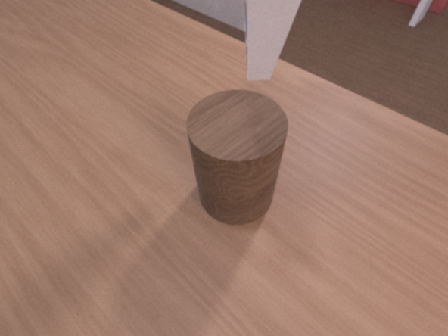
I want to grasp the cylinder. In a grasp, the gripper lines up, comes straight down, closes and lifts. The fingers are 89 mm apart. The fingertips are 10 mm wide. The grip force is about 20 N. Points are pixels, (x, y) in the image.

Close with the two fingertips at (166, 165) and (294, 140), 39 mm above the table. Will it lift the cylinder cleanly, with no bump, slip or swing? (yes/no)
yes
